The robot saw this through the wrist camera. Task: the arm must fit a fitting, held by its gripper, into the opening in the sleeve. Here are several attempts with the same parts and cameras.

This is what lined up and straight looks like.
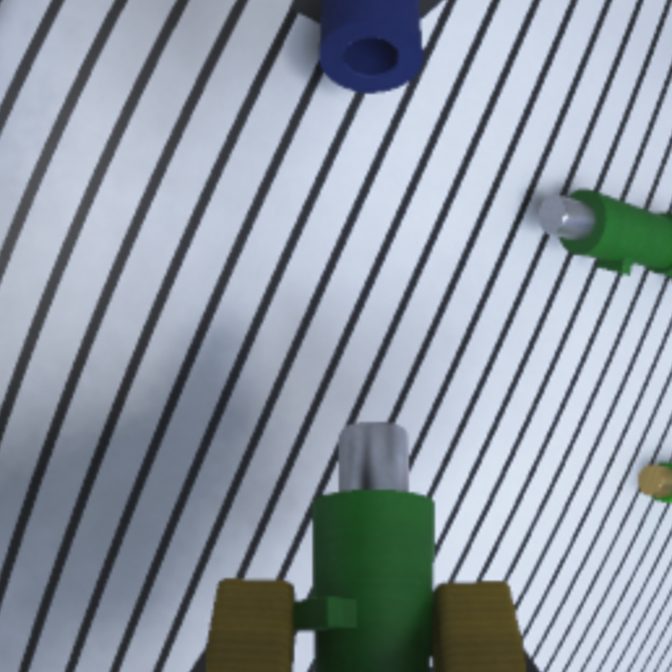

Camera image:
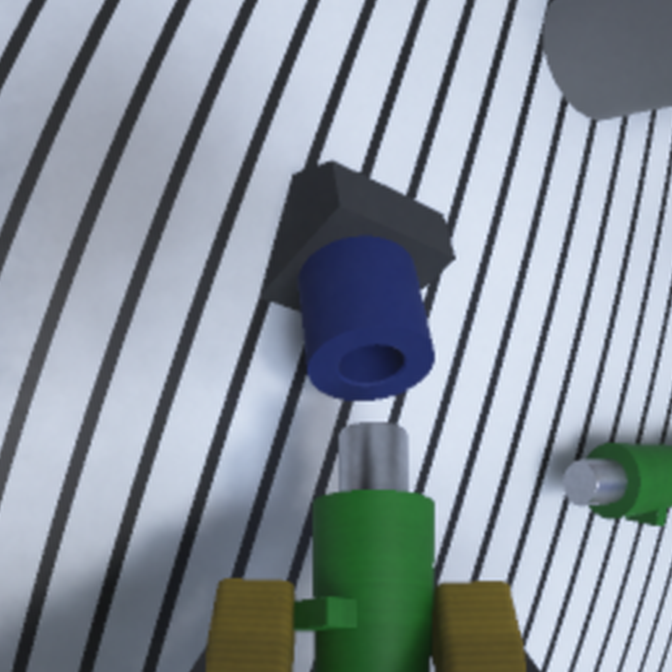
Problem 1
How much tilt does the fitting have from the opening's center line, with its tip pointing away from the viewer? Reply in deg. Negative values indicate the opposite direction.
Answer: -10.8

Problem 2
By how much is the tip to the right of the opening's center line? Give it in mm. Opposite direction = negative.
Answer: -1.0

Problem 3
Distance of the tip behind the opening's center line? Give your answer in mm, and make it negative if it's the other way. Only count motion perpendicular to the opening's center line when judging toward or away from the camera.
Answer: -1.7

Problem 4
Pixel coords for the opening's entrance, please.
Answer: (371, 366)

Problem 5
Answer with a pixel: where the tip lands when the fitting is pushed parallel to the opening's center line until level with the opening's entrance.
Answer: (362, 359)

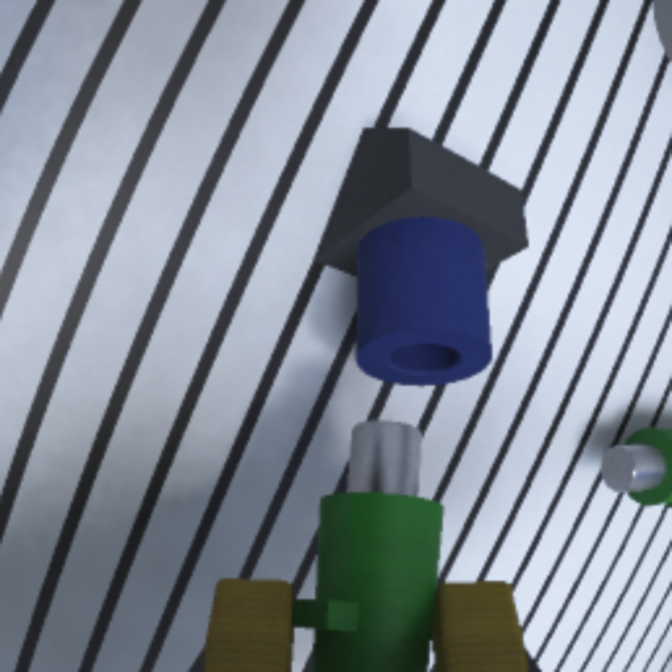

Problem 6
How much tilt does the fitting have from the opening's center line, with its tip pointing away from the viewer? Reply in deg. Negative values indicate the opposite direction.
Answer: -3.8

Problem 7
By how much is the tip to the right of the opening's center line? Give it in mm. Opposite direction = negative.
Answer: -4.5

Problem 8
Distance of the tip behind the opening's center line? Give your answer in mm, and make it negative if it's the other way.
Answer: 0.1

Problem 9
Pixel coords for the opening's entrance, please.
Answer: (424, 360)

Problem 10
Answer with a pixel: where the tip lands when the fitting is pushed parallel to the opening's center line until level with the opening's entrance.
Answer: (386, 361)

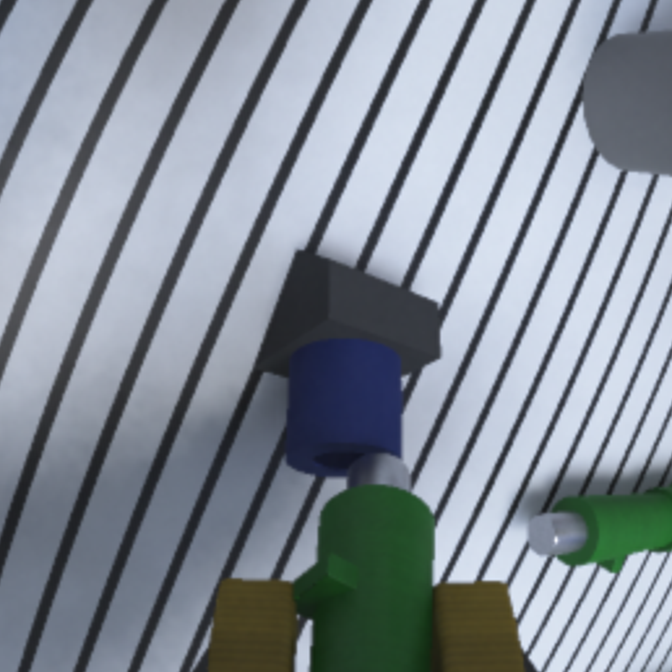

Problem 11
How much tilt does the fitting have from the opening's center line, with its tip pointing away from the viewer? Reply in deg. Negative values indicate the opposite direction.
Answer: 29.0

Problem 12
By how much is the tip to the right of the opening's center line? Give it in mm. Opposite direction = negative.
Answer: 4.6

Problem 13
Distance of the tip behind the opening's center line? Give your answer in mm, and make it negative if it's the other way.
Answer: -6.7

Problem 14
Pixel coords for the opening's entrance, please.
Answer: (344, 461)

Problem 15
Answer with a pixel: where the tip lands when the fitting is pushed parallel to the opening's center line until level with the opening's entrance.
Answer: (378, 446)
